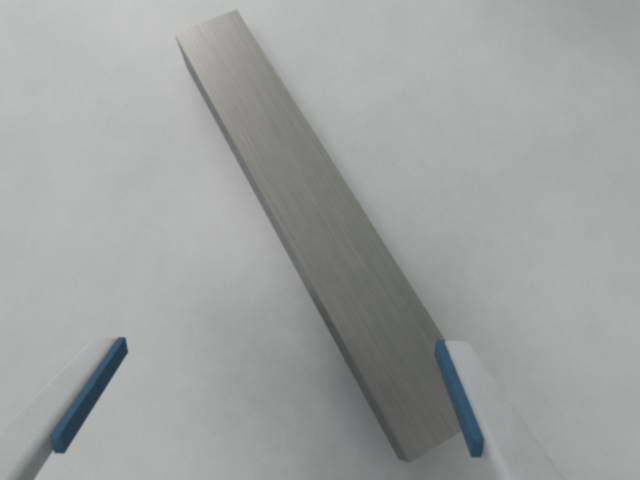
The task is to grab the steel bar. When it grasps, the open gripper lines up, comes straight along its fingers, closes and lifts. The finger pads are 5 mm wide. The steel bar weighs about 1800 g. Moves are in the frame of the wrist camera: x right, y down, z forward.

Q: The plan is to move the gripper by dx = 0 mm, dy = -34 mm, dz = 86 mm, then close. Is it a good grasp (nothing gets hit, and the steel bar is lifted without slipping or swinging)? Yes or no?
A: No

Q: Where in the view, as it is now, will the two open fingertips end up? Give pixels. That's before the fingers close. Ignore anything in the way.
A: [206, 223] and [387, 225]
